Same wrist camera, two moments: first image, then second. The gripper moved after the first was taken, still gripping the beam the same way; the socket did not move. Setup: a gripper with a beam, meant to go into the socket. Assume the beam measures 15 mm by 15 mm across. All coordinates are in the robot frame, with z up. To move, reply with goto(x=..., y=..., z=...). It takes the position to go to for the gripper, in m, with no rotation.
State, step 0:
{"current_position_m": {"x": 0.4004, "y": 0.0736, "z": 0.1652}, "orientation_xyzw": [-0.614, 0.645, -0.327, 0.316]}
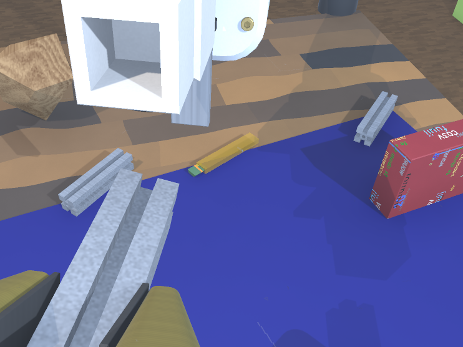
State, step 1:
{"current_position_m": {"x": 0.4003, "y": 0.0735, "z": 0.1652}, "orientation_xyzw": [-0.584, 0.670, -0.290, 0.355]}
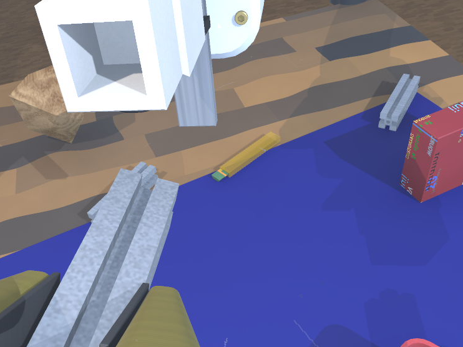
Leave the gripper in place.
goto(x=0.4003, y=0.0735, z=0.1652)
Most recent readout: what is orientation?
[-0.584, 0.670, -0.290, 0.355]
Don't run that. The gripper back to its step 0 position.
goto(x=0.4004, y=0.0736, z=0.1652)
